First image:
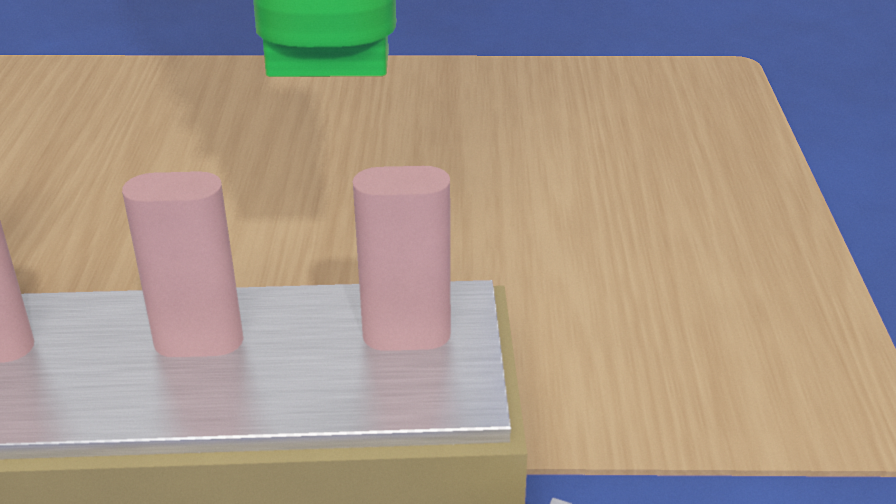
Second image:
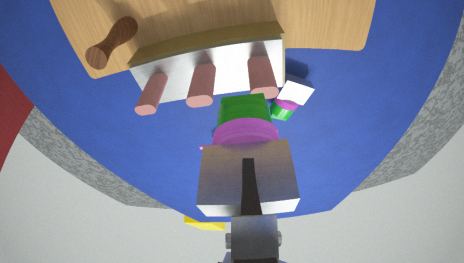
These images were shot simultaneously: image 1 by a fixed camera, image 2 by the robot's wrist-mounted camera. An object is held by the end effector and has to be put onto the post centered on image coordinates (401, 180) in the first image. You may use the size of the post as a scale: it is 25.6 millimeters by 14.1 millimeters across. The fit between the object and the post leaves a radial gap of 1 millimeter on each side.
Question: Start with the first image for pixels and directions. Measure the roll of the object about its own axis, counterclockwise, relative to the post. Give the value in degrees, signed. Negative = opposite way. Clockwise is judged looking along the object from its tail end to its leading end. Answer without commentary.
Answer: -1
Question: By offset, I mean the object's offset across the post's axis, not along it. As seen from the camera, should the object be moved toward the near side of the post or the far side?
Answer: near
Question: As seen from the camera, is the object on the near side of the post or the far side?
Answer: far
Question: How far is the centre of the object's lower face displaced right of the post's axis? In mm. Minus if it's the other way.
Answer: -17.3
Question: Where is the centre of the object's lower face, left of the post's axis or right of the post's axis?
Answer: Left
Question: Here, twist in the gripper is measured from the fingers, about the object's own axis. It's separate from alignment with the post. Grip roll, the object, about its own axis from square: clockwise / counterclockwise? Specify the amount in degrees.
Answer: Counterclockwise, 9°
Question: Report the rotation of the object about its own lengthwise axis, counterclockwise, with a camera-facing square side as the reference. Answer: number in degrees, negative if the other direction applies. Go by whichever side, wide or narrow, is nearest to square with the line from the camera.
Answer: -5
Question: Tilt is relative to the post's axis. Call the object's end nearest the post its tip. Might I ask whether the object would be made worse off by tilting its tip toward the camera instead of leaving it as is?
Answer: Yes
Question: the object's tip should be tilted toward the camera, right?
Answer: no
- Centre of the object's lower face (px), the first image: [328, 63]
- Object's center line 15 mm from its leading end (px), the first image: [325, 7]
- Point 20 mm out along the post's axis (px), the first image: [399, 112]
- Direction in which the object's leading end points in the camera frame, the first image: [0.00, 0.86, 0.51]
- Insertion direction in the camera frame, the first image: [0.01, 0.81, 0.58]
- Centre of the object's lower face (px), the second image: [243, 105]
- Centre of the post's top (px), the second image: [264, 93]
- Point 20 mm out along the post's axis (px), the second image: [267, 109]
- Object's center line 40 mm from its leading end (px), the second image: [246, 149]
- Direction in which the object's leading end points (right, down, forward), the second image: [0.01, -0.73, 0.68]
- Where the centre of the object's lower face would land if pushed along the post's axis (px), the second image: [242, 82]
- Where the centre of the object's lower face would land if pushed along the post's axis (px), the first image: [335, 152]
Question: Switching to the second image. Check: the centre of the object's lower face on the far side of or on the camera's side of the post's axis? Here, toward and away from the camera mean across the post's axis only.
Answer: Camera's side
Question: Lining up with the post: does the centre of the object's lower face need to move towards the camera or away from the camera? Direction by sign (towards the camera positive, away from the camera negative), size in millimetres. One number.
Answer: -15.2
